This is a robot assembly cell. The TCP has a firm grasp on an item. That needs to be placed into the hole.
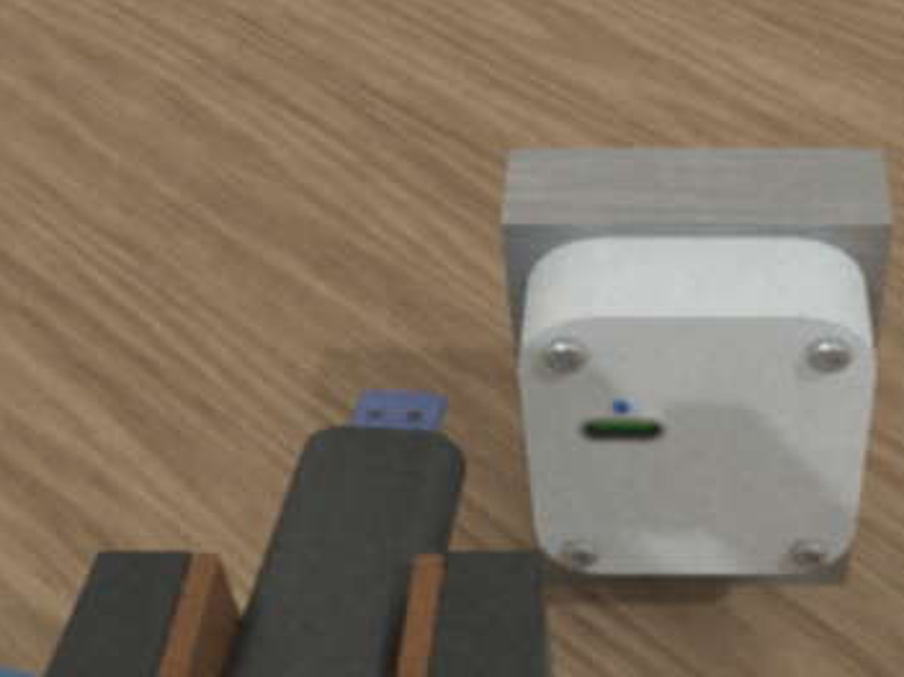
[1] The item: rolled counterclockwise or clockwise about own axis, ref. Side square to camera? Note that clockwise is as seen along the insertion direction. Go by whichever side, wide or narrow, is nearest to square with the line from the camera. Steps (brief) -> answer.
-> Across its tip, its midline runs from (360, 396) to (446, 400)
Square to the camera, that would run from (361, 387) to (445, 410)
So it's rolled about 18° counterclockwise
Final answer: counterclockwise
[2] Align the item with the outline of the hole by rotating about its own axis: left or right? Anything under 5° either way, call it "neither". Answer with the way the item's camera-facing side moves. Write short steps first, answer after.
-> Across its tip, its midline runs from (360, 396) to (446, 400)
Matched to the hole, that would run from (360, 396) to (446, 400)
So it's rolled about 0°
Final answer: neither
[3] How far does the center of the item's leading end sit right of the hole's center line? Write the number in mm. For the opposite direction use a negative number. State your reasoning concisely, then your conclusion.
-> Tip at (403, 398), hole at (622, 430)
Gap along the axis ≈ 18.2 mm
Pushed straight in, it lands at (428, 262)
Its miss has a component of 209.3 px left
Scale that way ≈ 9.16 px/mm
Offset = 209.3 / 9.16 = 22.8 mm
Final answer: -22.8
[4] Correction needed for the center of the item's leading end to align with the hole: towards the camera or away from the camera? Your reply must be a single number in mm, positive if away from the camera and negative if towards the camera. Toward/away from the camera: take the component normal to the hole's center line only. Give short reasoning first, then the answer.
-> Tip at (403, 398), hole at (622, 430)
Gap along the axis ≈ 18.2 mm
Pushed straight in, it lands at (428, 262)
Its miss has a component of 149.0 px towards the camera
Scale that way ≈ 6.11 px/mm
Offset = 149.0 / 6.11 = 24.4 mm
Final answer: 24.4
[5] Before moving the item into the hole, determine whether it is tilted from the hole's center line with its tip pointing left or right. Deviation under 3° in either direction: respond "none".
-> right
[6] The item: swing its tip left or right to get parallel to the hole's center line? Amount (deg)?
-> left, 4°
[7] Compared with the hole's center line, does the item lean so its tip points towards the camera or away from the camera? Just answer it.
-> away
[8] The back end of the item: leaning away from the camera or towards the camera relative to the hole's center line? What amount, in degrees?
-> towards, 3°
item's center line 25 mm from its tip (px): (336, 623)
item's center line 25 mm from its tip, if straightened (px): (360, 636)
